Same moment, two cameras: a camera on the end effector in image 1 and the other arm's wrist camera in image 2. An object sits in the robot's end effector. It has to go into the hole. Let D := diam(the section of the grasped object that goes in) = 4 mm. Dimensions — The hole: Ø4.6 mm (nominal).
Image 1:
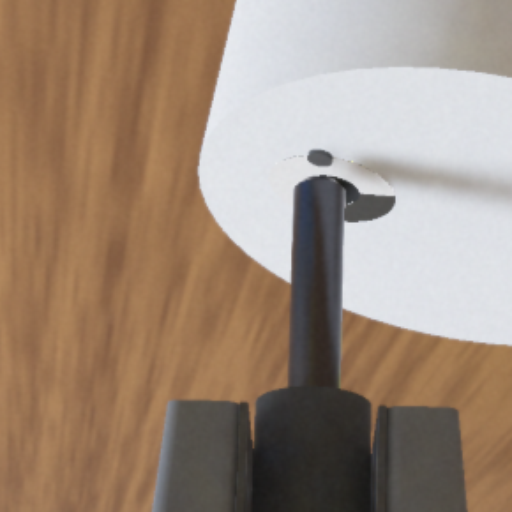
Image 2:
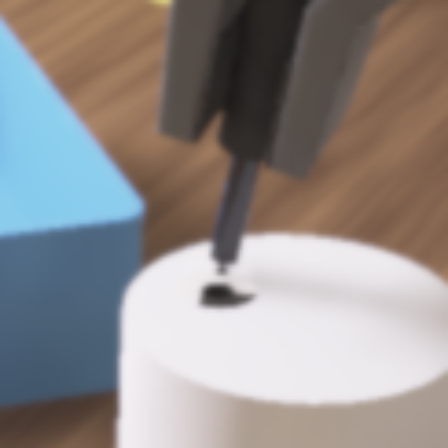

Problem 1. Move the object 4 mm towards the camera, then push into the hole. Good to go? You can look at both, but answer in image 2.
No. Tilt the object's back end 9 deg left and 5 deg away from the camera, pivoting on its tip. Then make that move, and slide it straight in.
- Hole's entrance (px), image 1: (332, 189)
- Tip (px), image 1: (319, 183)
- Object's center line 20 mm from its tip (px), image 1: (312, 430)
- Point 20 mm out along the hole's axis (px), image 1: (283, 419)
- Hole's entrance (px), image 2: (218, 290)
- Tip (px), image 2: (223, 261)
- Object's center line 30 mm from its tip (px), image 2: (268, 62)
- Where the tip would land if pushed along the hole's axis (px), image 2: (222, 275)
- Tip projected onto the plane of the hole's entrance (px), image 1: (324, 160)
